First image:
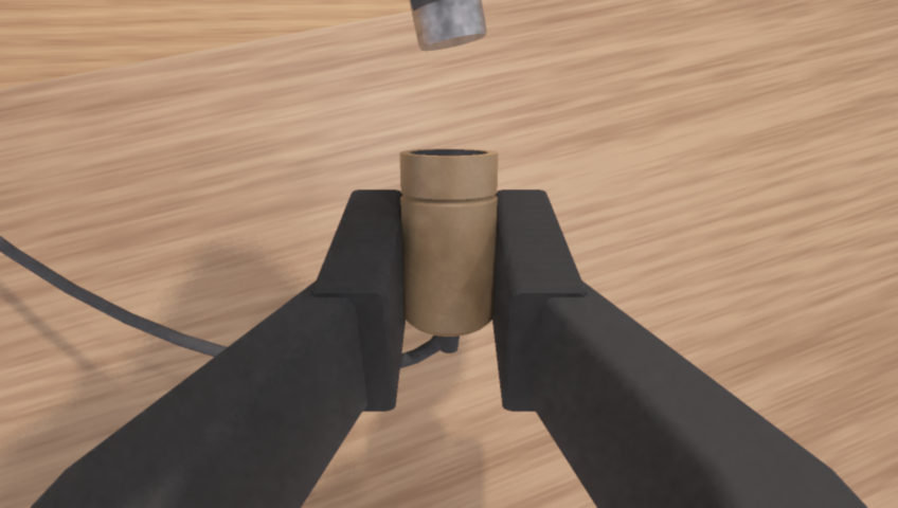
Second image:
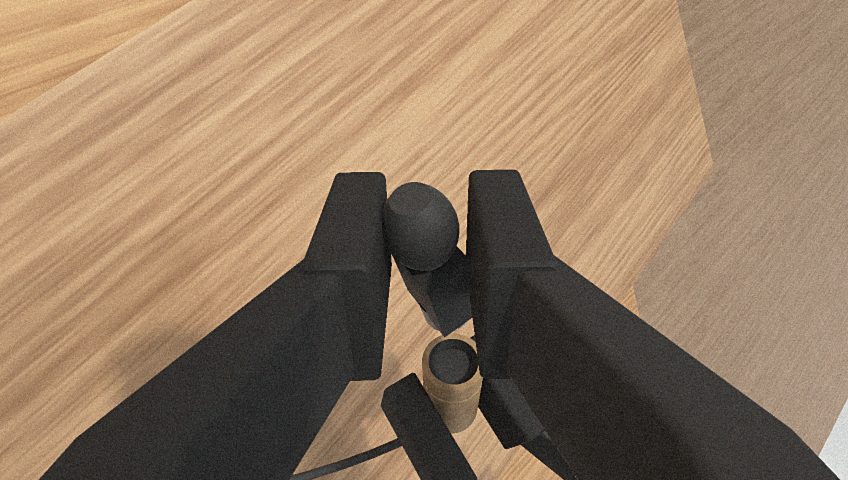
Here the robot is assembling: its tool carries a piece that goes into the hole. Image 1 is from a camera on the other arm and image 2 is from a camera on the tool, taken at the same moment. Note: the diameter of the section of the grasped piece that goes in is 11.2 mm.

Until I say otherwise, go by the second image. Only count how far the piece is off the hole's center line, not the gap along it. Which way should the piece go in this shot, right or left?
It should go right.

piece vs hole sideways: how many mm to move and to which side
2.0 mm, right

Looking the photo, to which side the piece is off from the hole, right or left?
Left

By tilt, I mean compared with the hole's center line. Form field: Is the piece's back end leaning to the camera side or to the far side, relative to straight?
The back end leans 7° to the camera side.

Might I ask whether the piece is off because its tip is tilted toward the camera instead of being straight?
No

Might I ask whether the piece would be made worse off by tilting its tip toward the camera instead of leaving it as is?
No

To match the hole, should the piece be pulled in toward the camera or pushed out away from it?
Pulled in

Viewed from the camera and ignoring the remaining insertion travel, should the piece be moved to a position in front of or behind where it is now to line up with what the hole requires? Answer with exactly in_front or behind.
in_front

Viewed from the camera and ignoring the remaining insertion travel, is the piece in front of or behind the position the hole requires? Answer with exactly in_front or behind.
behind

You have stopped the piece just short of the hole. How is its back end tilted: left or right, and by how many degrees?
Left, 10°
